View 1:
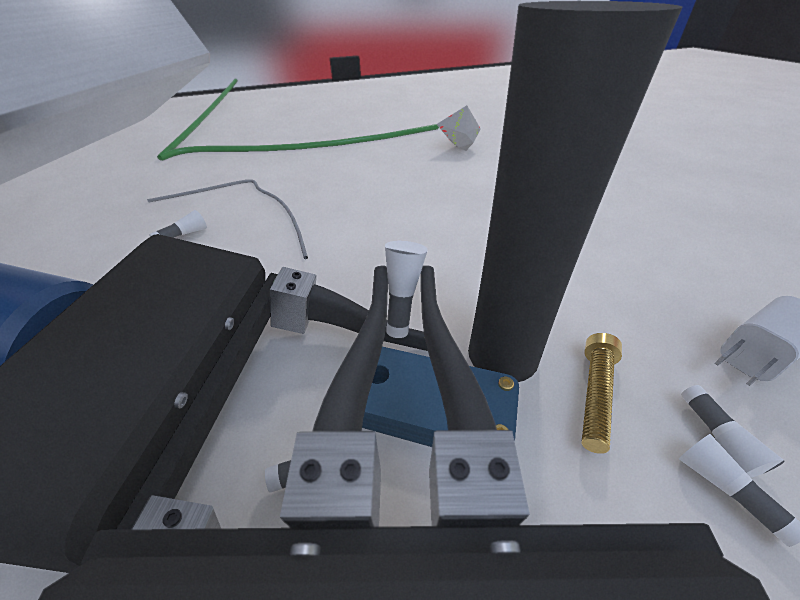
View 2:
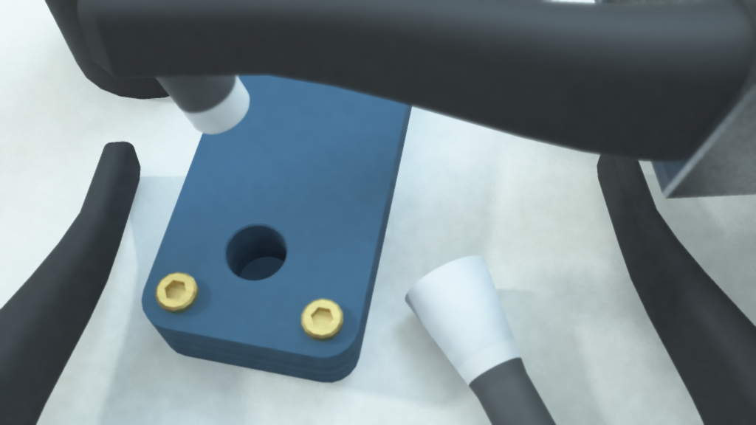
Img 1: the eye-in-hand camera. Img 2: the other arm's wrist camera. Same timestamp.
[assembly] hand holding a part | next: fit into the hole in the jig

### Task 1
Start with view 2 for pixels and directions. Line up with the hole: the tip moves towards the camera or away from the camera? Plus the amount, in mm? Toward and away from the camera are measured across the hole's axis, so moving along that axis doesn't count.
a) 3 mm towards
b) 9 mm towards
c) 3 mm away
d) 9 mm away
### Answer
b
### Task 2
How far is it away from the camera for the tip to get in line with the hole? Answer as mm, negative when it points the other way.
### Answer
-9
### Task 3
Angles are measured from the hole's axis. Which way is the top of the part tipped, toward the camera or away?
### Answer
away
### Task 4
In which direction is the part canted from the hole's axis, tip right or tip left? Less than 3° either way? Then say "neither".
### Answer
Right
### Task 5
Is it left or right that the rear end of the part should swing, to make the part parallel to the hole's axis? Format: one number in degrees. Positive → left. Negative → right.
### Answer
-13.9
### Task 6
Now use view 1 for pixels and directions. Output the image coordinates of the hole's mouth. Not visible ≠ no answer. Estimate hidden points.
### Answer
(378, 374)
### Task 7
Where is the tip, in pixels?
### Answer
(397, 332)
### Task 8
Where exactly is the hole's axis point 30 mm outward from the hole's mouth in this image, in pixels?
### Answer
(372, 325)
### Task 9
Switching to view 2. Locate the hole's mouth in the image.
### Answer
(256, 251)
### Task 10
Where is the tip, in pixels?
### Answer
(221, 110)
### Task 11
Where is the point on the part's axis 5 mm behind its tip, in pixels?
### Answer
(203, 84)
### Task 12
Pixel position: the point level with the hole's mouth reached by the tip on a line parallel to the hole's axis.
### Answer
(249, 203)
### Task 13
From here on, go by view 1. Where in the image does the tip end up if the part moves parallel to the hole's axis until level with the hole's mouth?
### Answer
(398, 372)
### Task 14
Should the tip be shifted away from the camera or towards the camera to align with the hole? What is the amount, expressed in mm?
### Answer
0 mm
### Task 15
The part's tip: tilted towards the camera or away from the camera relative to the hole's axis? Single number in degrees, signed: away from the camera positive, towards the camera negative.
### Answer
-15.5
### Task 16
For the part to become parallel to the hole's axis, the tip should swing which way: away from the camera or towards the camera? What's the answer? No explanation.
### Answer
Away
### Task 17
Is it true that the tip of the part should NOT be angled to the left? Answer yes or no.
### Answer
yes
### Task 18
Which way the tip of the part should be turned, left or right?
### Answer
It should be turned to the right.
